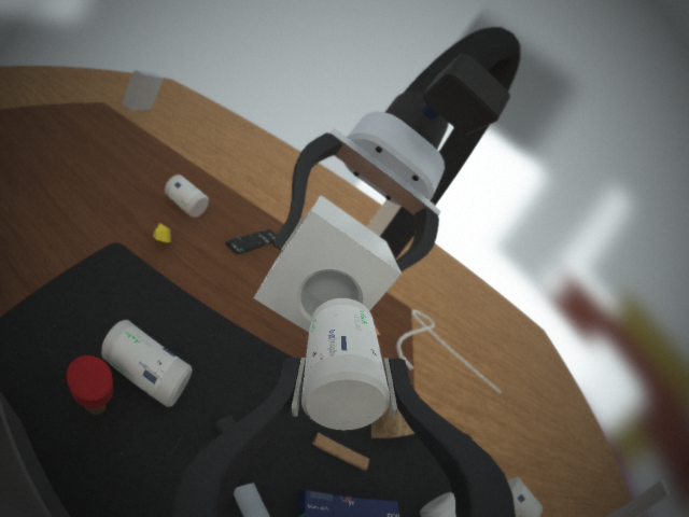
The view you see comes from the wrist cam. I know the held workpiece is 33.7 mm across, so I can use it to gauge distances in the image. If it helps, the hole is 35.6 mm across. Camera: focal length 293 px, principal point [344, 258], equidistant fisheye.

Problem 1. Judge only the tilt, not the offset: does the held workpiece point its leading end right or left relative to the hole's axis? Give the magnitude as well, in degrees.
left, 2°

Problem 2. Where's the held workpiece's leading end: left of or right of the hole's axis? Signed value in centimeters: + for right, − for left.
+0.72

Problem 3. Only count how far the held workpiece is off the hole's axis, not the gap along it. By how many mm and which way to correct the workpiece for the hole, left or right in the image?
7.2 mm left

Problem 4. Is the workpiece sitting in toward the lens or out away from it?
out

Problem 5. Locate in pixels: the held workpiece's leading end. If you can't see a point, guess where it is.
[341, 323]

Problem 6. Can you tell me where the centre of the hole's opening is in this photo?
[329, 300]

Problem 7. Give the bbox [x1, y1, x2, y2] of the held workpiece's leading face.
[314, 299, 369, 345]

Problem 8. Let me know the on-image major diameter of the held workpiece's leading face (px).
55 px

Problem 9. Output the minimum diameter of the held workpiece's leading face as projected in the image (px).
46 px

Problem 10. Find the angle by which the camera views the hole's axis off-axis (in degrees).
28°

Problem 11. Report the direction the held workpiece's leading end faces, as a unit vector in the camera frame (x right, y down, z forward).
[-0.04, -0.34, 0.94]

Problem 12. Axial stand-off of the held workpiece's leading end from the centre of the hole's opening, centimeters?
2.01 cm

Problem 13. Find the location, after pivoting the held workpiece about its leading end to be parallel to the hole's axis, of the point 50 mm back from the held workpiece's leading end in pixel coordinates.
[341, 390]

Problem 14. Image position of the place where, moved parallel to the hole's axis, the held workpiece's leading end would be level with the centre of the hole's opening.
[341, 305]
